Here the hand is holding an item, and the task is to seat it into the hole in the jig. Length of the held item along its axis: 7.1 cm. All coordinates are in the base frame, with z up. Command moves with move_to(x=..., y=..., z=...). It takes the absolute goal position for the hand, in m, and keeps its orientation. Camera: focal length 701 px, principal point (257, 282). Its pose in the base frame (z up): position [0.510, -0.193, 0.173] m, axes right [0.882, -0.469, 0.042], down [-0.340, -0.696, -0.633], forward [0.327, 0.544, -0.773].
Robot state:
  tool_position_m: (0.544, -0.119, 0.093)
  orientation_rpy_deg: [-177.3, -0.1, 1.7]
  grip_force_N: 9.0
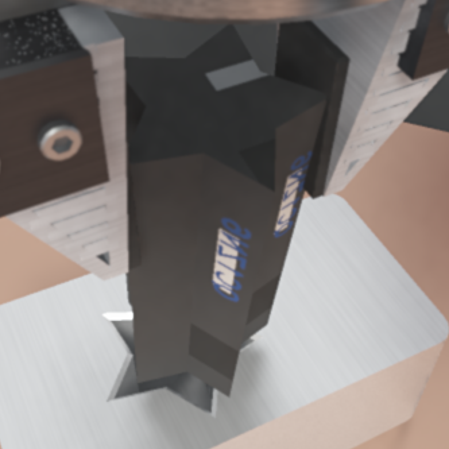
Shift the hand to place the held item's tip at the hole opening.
move_to(x=0.540, y=-0.117, z=0.087)
